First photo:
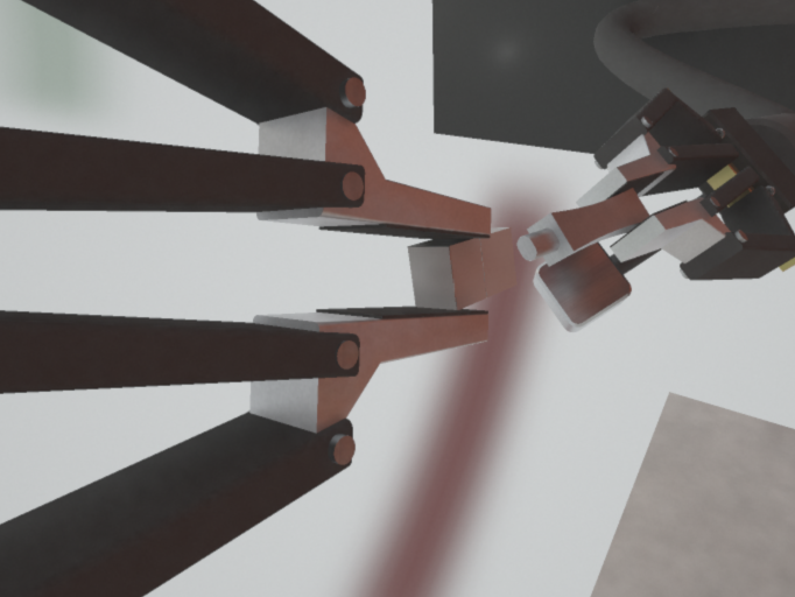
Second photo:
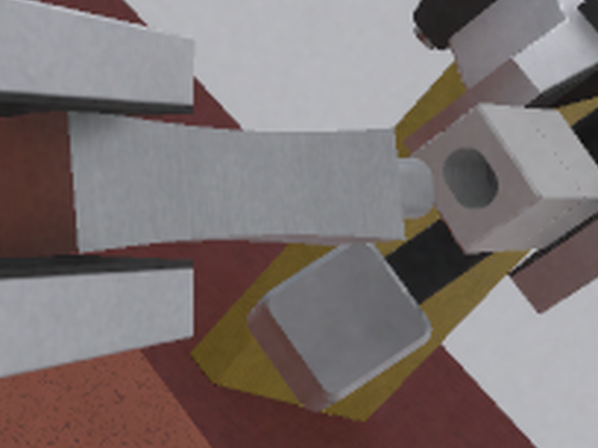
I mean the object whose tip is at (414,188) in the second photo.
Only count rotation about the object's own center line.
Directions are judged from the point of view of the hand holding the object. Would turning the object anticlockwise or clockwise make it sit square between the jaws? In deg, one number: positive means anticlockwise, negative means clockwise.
-6
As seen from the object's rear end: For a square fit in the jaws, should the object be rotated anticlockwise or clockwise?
clockwise
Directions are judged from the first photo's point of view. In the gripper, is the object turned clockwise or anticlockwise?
clockwise
